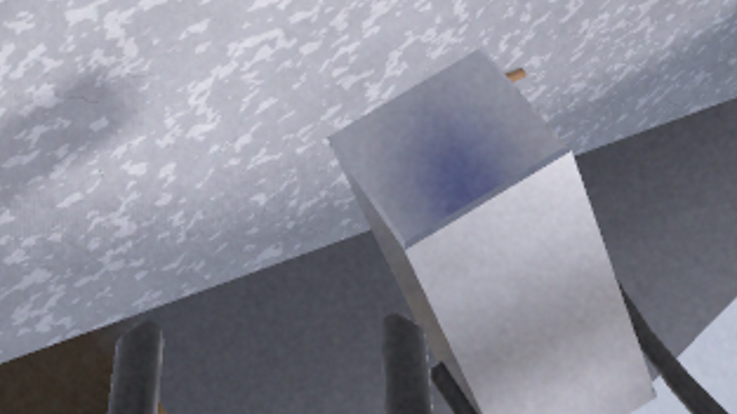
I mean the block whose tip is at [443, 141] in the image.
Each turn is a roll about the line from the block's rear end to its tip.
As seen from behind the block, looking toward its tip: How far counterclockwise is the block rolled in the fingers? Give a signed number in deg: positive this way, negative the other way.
5
